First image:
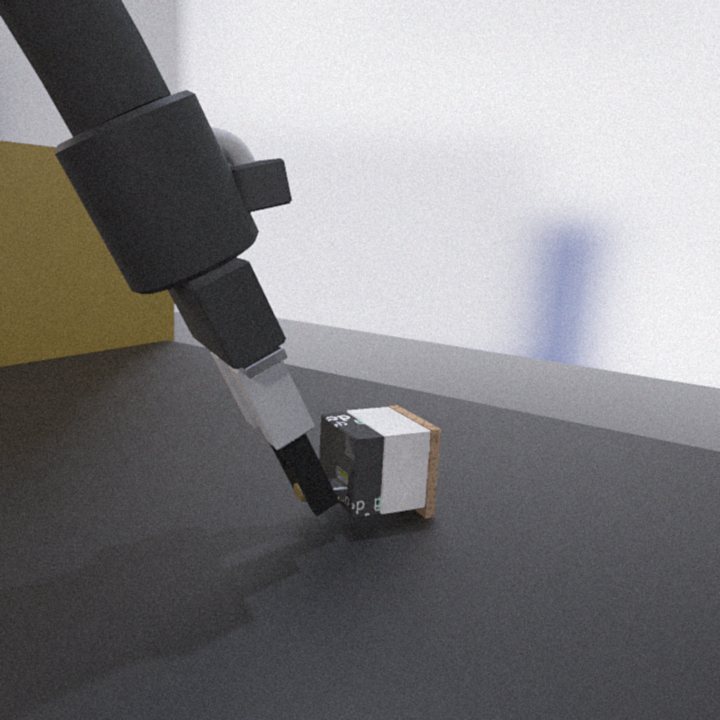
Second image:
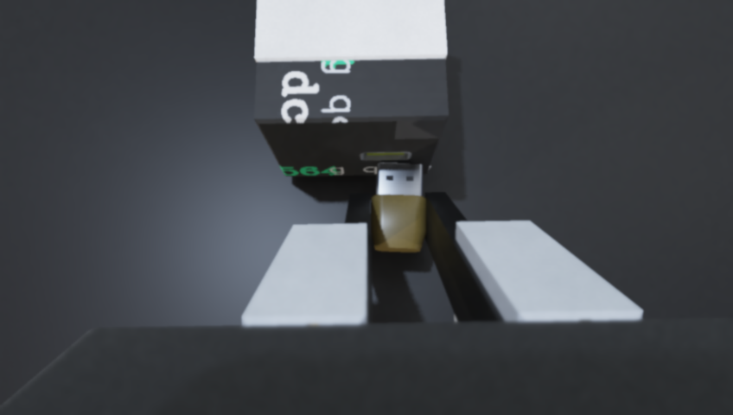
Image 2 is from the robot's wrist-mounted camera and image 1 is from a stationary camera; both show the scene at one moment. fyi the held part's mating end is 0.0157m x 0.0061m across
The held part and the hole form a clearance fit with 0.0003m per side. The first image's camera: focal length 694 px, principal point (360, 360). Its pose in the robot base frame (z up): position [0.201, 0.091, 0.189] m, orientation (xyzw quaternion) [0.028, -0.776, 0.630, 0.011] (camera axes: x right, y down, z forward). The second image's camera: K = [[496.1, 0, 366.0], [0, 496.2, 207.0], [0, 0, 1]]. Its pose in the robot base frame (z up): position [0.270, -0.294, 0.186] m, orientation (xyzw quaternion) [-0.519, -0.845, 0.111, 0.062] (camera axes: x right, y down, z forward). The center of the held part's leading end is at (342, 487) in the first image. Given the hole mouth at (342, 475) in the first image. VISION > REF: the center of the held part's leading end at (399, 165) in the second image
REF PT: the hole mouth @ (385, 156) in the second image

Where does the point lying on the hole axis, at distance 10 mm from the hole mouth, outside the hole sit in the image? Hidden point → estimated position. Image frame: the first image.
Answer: (327, 477)

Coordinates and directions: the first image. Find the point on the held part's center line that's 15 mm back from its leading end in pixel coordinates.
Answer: (319, 489)

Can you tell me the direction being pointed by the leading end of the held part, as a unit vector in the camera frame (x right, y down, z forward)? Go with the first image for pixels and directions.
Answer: [0.92, -0.04, 0.39]

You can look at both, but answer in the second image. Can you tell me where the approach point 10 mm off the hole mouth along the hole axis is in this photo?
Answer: (386, 184)

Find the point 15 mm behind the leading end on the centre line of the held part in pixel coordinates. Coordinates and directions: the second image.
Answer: (398, 207)

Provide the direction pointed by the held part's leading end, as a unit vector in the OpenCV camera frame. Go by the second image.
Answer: [0.04, -0.97, 0.25]

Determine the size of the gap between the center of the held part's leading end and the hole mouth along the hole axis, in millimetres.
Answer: 1.6

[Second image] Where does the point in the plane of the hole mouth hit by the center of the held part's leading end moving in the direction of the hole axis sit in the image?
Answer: (399, 161)

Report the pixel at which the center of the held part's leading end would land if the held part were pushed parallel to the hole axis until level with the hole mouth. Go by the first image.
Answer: (345, 486)

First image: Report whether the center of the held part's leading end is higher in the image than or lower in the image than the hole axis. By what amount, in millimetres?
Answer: 7.0 mm lower

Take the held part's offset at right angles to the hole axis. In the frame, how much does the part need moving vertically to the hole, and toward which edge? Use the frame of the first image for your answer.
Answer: 7.0 mm, toward the top edge

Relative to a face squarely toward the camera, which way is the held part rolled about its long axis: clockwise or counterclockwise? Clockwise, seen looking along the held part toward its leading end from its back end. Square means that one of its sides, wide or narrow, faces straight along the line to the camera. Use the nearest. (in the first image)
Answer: clockwise

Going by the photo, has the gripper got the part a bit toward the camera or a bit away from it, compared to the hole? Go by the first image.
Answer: A bit toward the camera, 2.3 mm.

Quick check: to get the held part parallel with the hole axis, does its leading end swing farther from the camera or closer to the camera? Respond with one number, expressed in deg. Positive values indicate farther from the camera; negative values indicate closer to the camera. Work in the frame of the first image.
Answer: 3

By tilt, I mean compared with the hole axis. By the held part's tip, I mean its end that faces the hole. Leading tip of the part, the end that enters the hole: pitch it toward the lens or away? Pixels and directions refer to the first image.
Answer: Away

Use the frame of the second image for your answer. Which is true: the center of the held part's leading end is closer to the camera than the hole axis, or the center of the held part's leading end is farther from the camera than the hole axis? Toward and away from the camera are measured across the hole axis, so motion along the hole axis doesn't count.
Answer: farther

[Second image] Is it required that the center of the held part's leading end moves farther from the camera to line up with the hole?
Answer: no

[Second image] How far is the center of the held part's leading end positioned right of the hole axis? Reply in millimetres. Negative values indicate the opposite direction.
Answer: 4.7
